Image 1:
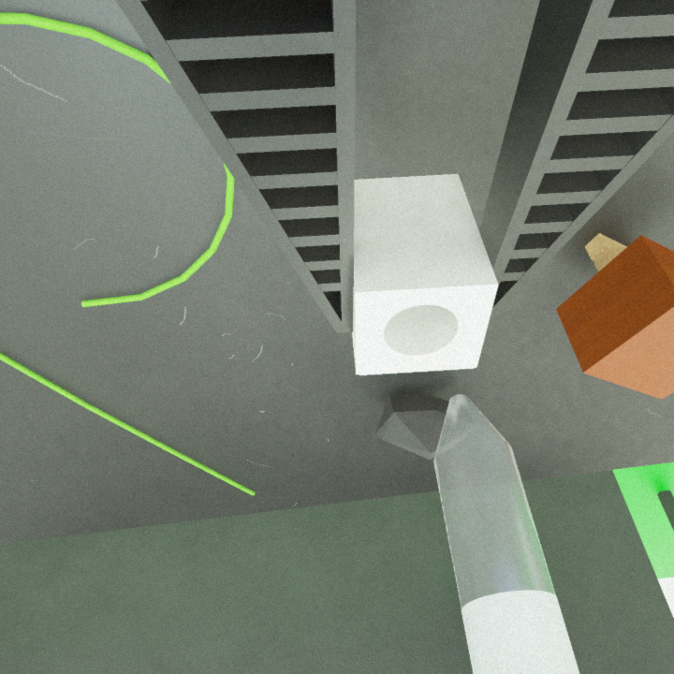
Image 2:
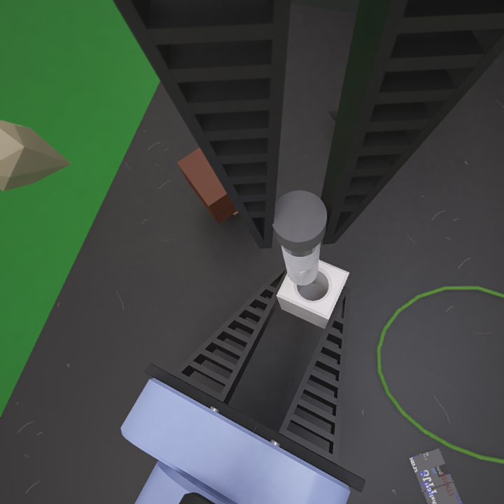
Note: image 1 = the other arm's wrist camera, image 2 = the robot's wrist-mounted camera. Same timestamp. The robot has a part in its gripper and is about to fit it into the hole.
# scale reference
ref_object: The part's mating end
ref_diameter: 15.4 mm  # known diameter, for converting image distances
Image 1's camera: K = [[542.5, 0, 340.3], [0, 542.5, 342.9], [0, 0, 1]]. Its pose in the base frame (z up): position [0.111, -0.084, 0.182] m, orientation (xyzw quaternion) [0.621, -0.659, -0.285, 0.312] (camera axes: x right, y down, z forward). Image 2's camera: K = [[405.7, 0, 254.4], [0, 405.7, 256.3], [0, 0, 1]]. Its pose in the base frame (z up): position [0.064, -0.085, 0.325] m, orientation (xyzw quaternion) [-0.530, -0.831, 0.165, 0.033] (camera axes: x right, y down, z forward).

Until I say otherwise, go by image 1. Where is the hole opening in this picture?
(421, 336)

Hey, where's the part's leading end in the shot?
(458, 399)

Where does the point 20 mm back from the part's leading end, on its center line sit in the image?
(479, 485)

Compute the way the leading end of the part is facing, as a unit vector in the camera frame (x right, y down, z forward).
[-0.06, -0.75, 0.66]

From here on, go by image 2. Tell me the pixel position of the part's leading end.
(302, 277)

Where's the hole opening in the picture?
(312, 284)

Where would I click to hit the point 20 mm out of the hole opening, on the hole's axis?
(312, 275)

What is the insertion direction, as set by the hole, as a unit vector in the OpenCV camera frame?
[0.13, 0.29, 0.95]

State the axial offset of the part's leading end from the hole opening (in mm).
21.4

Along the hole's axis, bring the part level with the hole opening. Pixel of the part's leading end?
(303, 286)

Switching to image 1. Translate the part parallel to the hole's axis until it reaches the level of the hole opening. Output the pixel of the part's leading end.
(441, 326)

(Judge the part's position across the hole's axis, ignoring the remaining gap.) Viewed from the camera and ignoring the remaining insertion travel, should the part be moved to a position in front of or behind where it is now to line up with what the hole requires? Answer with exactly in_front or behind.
behind

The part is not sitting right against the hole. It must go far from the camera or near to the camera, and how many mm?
Far from the camera, by 1.9 mm.

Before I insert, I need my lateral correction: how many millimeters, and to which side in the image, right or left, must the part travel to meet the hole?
5.0 mm, left

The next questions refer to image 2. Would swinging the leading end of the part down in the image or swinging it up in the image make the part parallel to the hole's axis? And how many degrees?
0.0 degrees
